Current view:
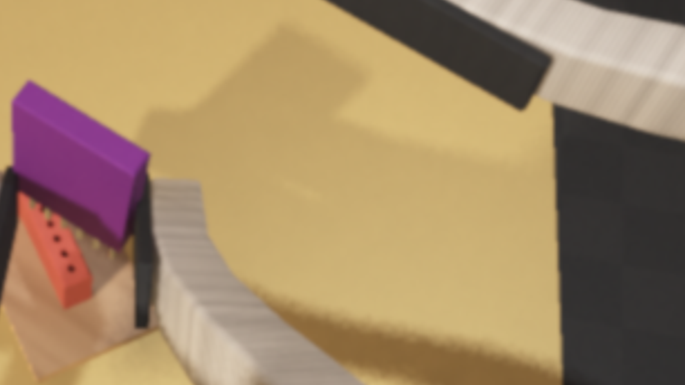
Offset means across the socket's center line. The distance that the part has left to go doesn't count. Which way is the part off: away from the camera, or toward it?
toward

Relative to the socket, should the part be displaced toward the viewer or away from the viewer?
Away from the viewer

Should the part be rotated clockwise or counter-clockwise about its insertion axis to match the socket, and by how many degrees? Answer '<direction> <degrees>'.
clockwise 32

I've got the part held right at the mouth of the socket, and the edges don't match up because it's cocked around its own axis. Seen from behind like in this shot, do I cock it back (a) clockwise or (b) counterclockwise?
a

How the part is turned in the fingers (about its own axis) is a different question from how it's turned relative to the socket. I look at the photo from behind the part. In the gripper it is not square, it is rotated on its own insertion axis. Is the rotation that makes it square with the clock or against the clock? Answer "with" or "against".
against

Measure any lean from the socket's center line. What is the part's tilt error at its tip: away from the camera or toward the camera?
The tip is off by 2° toward the camera.

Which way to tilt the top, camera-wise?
Toward the camera.

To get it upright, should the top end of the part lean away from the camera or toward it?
toward

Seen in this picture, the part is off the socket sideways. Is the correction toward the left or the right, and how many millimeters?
Toward the left, 2.5 mm

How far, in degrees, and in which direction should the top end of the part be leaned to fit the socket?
2° to the left

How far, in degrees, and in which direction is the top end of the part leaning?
2° to the right

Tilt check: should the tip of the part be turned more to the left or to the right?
right
